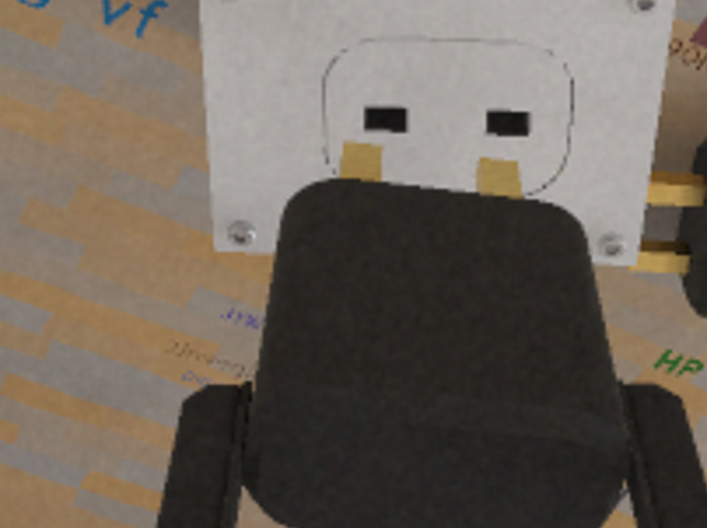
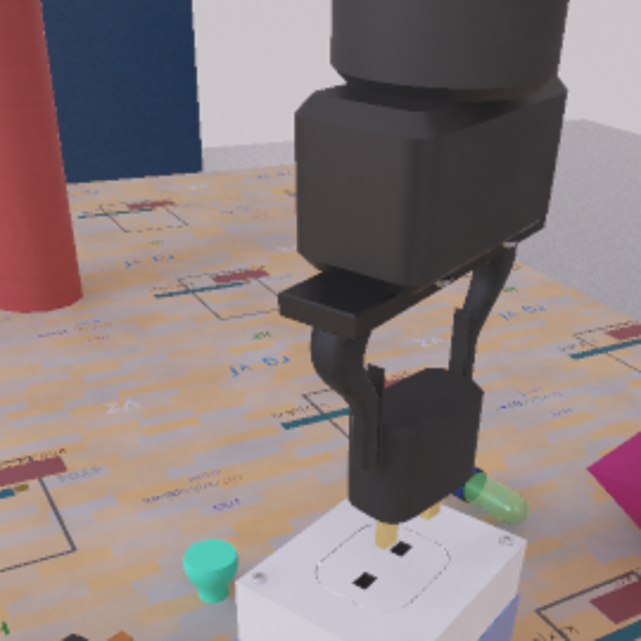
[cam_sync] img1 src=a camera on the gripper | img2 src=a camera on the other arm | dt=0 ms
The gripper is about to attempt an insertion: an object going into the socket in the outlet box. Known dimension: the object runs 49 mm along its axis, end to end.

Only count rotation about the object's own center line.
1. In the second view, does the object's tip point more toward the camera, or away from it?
away

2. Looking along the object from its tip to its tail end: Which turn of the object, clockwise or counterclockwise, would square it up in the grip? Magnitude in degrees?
7.2° clockwise

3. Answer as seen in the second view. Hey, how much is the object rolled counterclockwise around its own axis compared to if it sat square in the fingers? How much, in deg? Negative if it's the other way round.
-7.2
